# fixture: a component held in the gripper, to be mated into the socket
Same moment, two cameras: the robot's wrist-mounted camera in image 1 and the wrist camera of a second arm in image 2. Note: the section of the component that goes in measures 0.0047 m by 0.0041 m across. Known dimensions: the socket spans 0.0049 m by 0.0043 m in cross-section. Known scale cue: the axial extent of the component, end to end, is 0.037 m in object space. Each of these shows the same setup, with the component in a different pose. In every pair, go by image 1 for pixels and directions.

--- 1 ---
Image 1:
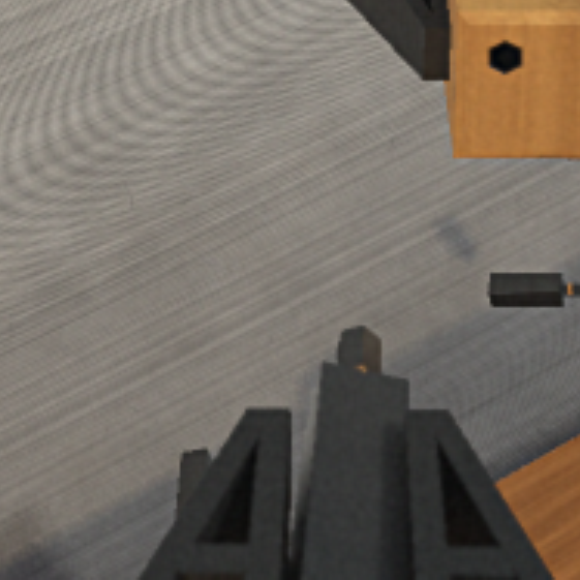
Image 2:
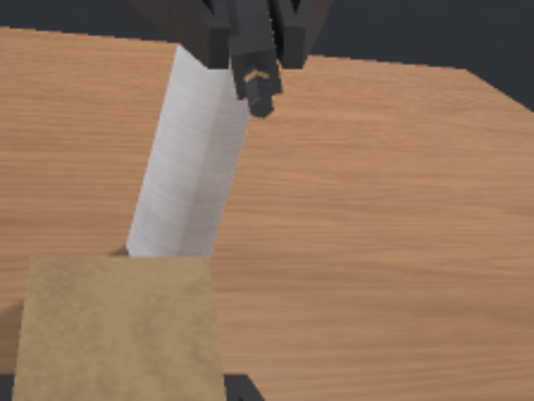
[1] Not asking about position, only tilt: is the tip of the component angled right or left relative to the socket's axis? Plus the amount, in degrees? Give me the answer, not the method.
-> Right, 2°

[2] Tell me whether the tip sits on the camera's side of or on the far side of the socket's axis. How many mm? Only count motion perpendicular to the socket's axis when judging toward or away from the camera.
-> Far side, 1.4 mm

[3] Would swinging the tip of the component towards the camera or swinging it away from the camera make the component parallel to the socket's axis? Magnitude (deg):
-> Towards, 5°

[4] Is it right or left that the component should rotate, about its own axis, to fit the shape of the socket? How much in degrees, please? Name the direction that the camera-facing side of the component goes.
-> Left, 12°
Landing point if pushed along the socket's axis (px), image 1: (357, 81)
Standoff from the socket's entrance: 49.1 mm

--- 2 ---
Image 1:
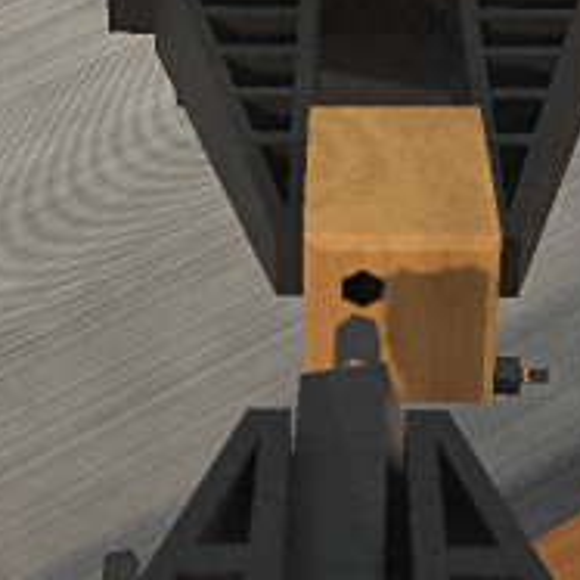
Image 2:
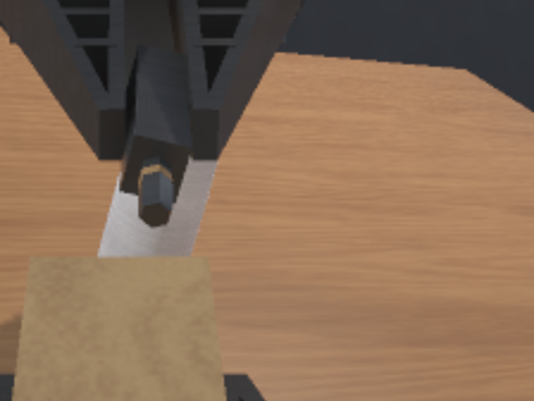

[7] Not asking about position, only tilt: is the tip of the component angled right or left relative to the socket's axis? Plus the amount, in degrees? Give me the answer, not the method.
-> Right, 2°

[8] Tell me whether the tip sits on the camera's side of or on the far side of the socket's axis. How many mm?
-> Camera's side, 3.6 mm

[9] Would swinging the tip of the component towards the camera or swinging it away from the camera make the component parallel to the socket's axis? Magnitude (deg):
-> 0°

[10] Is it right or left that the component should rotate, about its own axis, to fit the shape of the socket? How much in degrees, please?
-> Right, 13°
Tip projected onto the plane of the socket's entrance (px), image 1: (357, 261)
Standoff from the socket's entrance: 10.2 mm

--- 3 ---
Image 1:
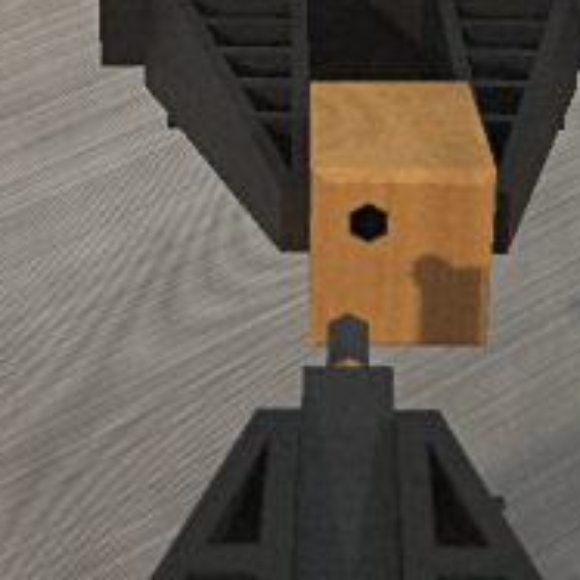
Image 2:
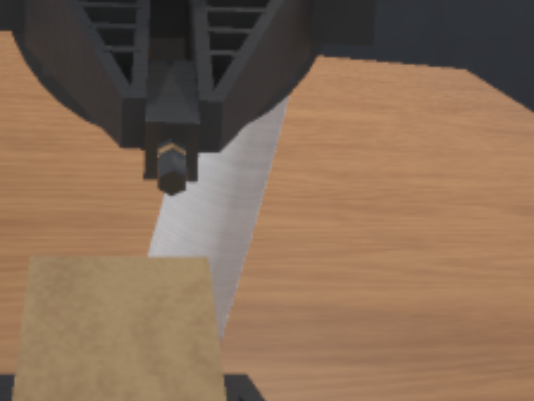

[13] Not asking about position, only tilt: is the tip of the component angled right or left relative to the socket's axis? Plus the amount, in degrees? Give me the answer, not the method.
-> Right, 3°

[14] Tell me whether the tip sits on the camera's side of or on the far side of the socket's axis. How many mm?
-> Camera's side, 0.9 mm

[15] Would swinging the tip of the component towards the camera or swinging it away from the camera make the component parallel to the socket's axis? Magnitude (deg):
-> Away, 8°

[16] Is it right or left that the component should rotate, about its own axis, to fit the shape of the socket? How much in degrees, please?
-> Right, 1°
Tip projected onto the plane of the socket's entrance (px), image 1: (339, 218)
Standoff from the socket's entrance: 21.7 mm

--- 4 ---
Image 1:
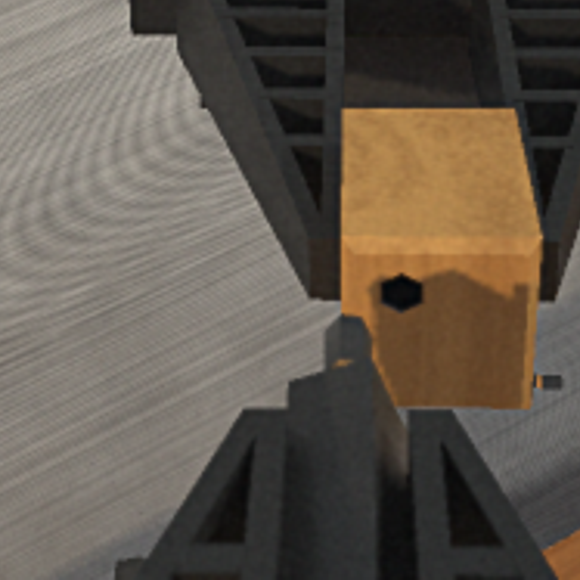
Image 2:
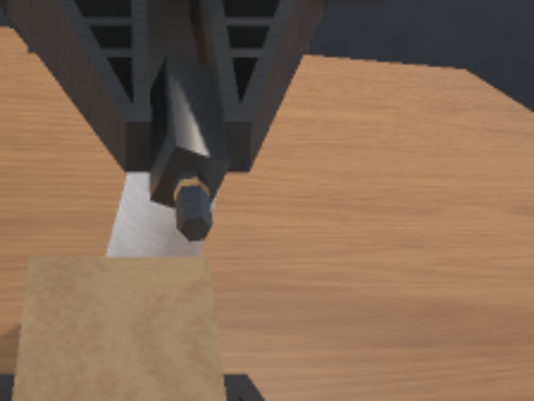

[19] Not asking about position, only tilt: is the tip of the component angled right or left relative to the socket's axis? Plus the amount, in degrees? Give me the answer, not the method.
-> 0°

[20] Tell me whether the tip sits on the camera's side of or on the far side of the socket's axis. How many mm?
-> Camera's side, 2.8 mm

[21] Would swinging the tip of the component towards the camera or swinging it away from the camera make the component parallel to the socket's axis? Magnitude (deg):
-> 0°

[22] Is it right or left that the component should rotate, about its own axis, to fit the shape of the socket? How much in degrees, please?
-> Right, 21°
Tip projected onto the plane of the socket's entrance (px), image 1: (348, 272)
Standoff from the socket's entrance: 8.6 mm

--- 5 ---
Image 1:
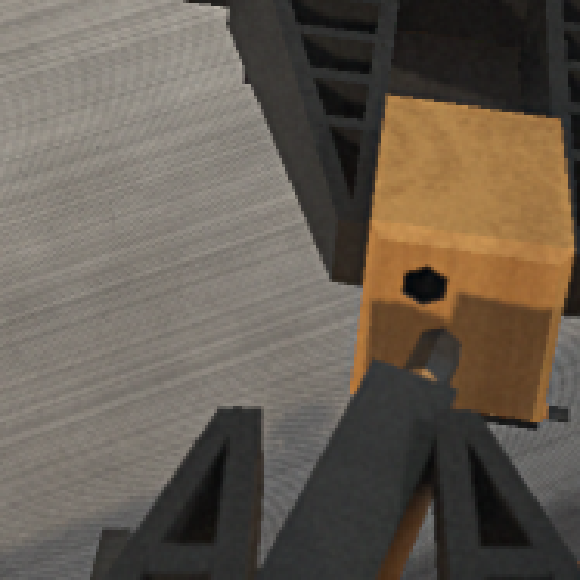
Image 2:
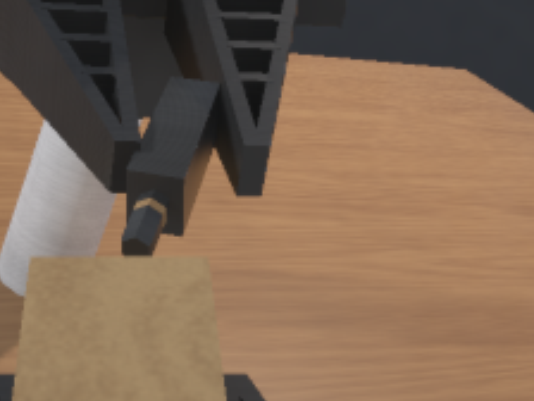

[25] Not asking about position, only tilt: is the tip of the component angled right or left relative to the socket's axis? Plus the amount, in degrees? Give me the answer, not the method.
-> Right, 16°

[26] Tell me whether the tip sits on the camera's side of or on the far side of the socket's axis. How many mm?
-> Far side, 0.3 mm

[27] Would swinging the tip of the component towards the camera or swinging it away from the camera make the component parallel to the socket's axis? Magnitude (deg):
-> Towards, 2°

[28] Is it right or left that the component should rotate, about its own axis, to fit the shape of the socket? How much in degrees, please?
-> 0°
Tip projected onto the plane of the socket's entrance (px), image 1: (444, 289)
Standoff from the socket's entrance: 8.1 mm

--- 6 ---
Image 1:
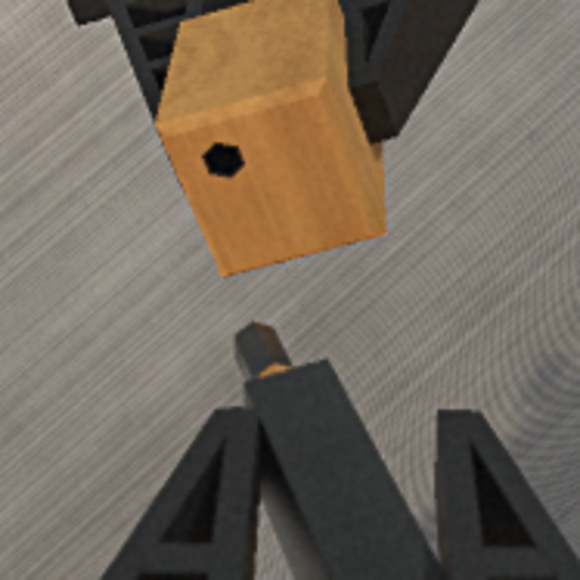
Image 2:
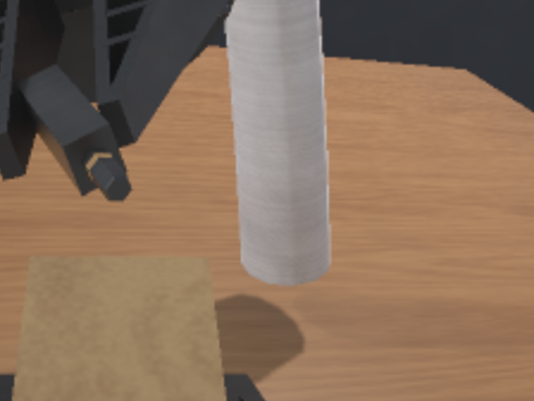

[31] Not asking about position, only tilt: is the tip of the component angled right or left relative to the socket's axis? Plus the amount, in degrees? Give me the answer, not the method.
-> Left, 22°

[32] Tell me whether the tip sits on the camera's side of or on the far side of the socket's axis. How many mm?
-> Far side, 1.7 mm

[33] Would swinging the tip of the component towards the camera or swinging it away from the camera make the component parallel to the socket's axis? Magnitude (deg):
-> Towards, 4°

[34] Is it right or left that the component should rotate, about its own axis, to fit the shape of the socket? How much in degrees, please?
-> Left, 18°
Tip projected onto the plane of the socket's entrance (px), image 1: (268, 177)
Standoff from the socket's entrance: 26.5 mm
